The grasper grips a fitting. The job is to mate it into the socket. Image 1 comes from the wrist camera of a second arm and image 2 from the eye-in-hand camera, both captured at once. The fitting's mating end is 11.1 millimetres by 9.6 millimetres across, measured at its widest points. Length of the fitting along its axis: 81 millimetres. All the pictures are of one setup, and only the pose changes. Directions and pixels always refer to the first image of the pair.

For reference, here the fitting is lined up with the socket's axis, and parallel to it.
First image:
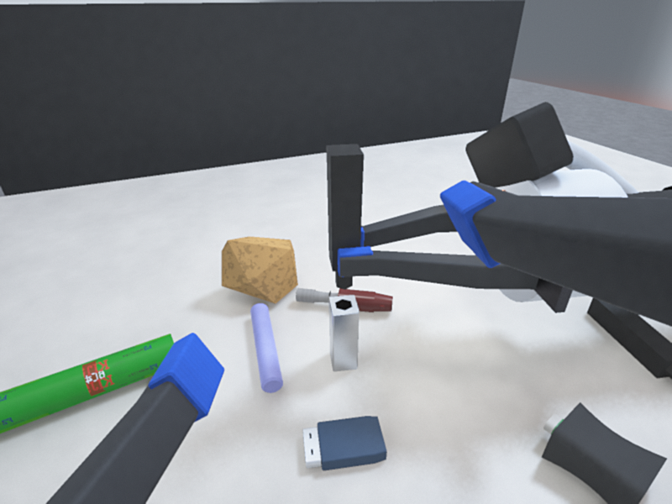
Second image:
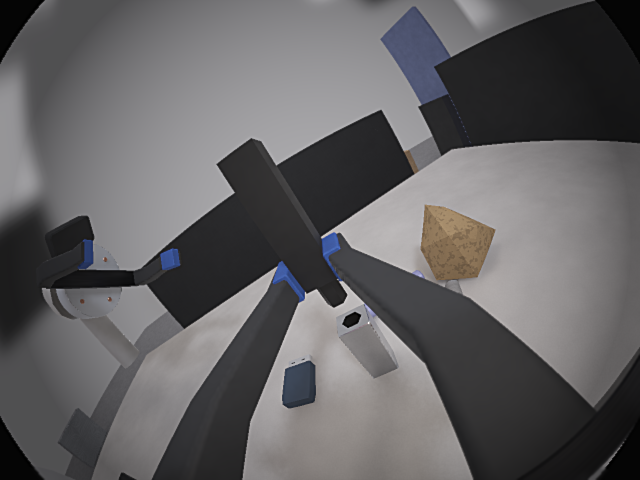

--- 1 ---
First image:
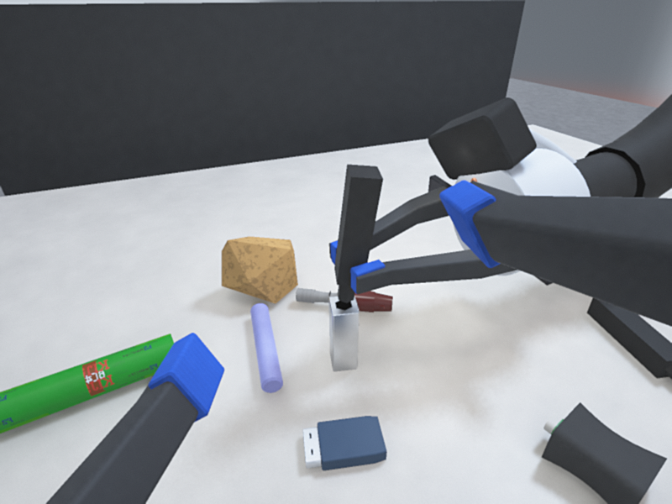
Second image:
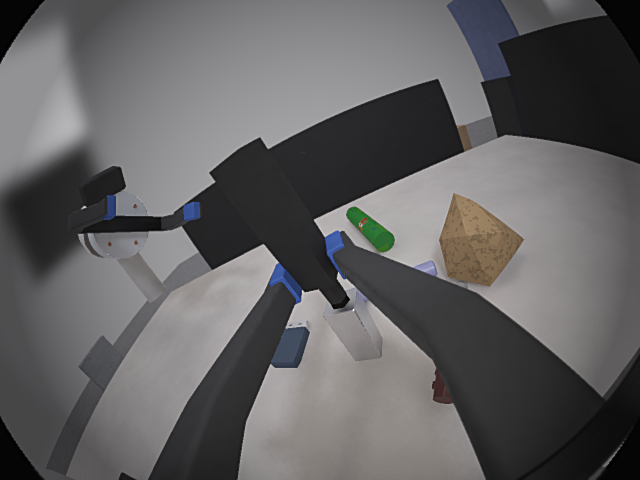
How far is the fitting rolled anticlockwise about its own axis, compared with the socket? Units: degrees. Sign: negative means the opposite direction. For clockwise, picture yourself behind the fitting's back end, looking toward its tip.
-3

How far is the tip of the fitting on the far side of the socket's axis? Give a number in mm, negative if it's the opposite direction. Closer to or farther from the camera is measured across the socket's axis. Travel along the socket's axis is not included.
1.1

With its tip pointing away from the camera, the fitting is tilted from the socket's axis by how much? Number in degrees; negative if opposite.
1
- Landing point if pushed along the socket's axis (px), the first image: (345, 303)
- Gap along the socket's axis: 4.8 mm

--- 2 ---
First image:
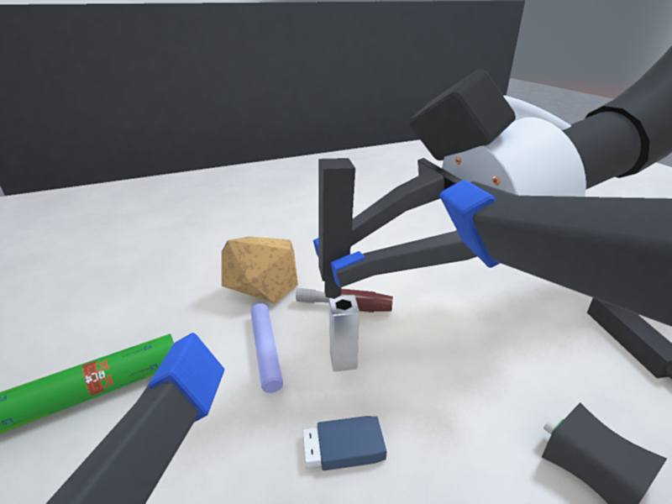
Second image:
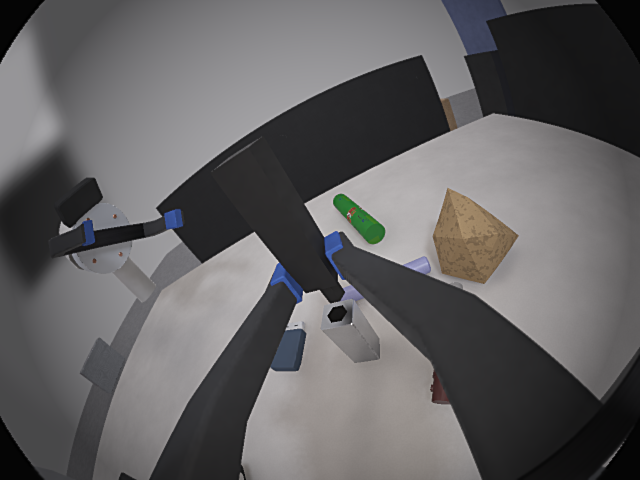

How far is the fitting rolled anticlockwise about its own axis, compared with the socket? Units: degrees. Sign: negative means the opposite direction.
2

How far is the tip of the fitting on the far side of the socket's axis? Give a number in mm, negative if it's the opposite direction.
1.1

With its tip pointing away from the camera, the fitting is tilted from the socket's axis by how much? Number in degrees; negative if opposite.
-2
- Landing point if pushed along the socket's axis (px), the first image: (332, 303)
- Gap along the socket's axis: 7.2 mm

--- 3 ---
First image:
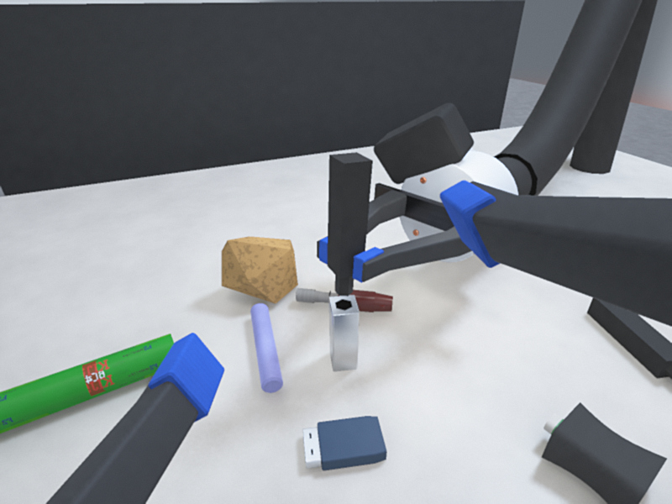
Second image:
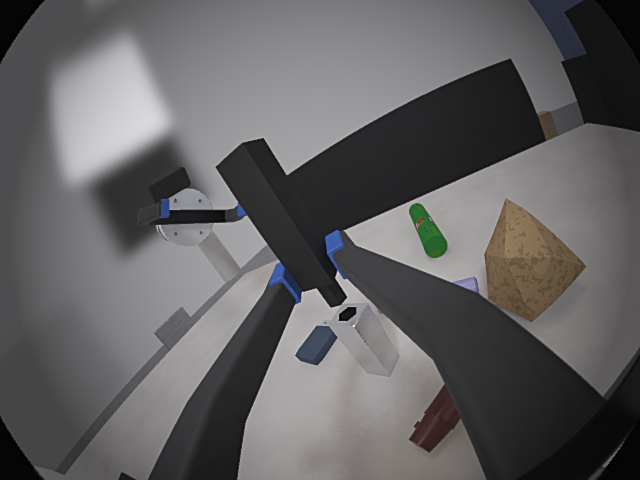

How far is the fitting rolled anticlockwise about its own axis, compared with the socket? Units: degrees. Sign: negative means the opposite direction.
18

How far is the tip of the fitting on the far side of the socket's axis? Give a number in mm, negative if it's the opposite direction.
-0.1

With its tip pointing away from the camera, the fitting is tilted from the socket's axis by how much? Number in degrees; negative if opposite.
-3
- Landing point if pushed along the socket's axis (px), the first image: (343, 304)
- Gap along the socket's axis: 9.8 mm

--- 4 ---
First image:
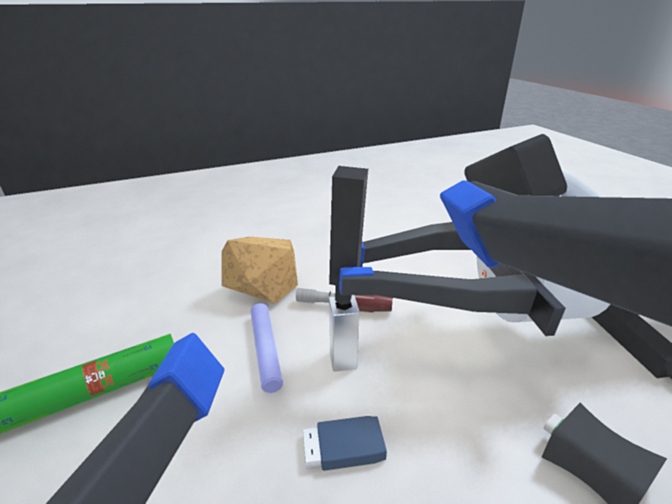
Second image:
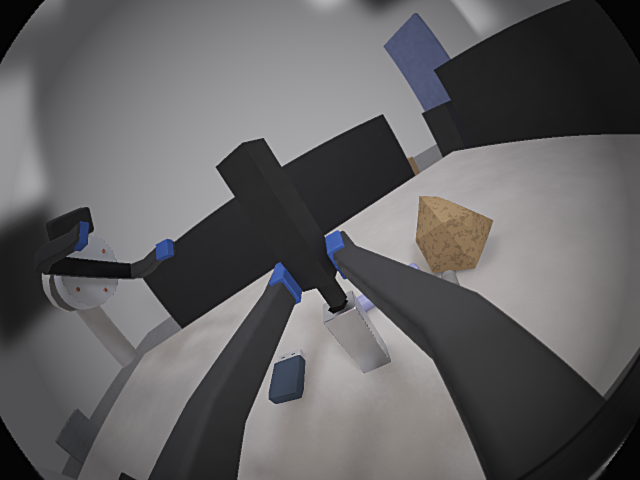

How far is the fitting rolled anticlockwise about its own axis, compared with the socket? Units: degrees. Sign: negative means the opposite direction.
-19

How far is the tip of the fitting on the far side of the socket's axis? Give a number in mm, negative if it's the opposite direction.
1.5

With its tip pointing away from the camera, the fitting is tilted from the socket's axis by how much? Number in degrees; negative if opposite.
0
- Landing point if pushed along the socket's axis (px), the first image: (343, 303)
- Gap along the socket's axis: 2.9 mm

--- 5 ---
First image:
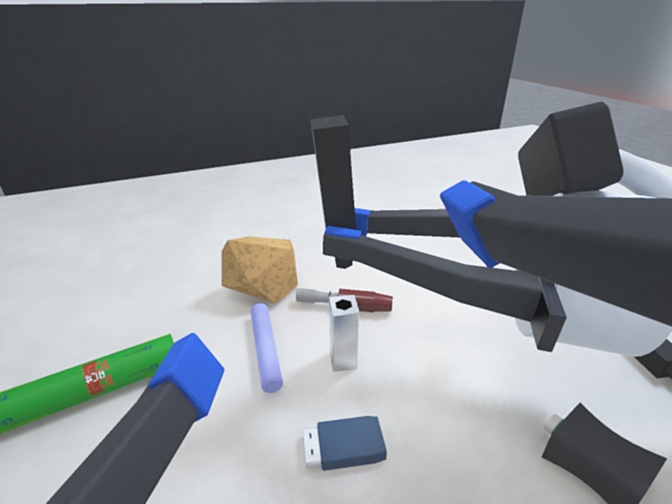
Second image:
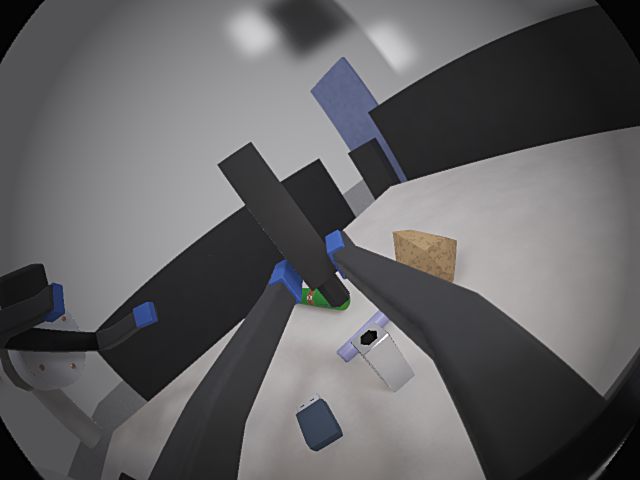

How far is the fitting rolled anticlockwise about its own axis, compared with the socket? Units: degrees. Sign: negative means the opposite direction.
-1

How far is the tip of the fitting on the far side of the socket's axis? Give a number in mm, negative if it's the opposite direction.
-0.1

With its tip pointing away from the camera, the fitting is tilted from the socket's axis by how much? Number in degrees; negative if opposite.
2
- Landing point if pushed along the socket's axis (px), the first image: (343, 304)
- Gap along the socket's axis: 29.5 mm
